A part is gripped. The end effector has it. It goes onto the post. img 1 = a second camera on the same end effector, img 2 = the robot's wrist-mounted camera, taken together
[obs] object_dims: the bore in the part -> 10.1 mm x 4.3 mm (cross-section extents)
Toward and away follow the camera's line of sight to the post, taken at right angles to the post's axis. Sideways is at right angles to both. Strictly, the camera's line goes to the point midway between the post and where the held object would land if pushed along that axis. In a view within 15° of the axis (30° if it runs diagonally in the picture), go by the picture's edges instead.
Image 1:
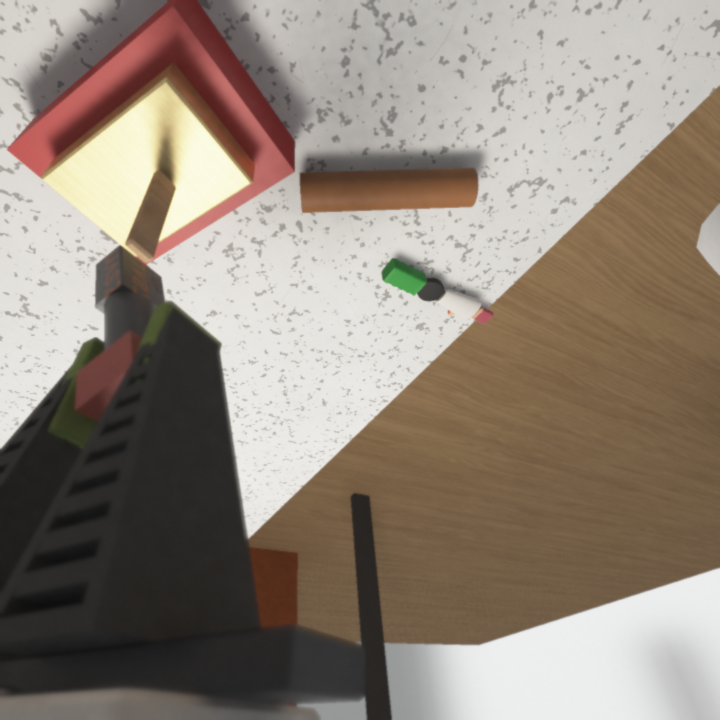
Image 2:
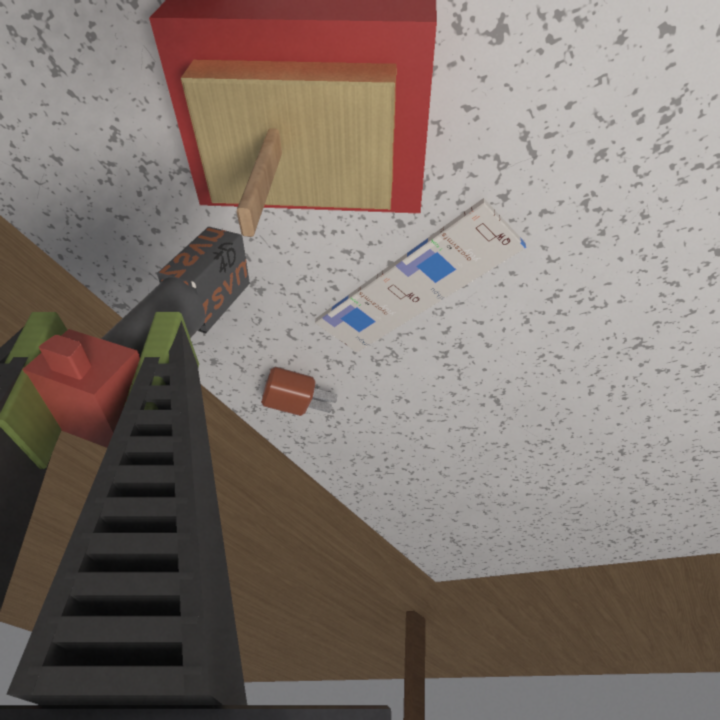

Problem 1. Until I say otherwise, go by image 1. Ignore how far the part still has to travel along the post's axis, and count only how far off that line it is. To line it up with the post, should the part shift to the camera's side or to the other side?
the other side

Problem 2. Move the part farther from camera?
Yes

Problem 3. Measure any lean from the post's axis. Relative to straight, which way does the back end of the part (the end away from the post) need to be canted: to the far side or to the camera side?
Far side

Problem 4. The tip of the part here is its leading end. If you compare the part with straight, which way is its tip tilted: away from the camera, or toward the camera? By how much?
Away from the camera, 13 degrees

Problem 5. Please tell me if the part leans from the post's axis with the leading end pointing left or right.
left

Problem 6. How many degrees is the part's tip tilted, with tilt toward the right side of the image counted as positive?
-11°
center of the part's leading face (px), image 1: (129, 271)
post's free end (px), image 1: (138, 253)
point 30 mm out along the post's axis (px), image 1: (115, 315)
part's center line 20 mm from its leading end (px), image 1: (132, 308)
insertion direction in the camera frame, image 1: [-0.08, -0.75, 0.65]
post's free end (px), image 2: (244, 224)
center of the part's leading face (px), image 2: (229, 255)
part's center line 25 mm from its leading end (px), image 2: (175, 310)
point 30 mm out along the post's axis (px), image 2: (218, 296)
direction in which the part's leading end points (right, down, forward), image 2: [0.36, -0.66, 0.66]
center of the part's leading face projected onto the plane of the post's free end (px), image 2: (239, 228)
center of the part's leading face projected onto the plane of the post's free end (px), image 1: (138, 247)
